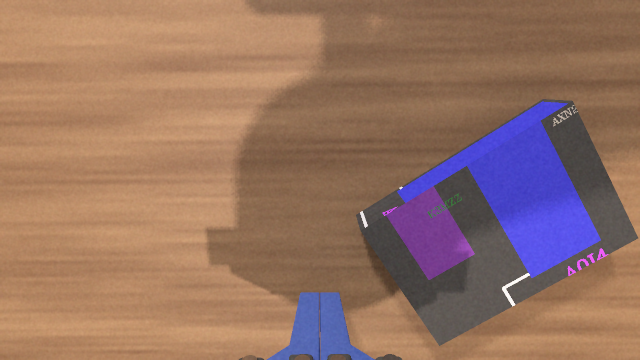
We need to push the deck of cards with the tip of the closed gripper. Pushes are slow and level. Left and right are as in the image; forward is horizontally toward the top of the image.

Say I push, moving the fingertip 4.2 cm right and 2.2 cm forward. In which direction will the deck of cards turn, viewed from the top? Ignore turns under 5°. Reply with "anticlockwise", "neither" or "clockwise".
neither

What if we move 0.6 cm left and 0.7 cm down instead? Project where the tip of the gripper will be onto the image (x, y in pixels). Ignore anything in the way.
(304, 296)
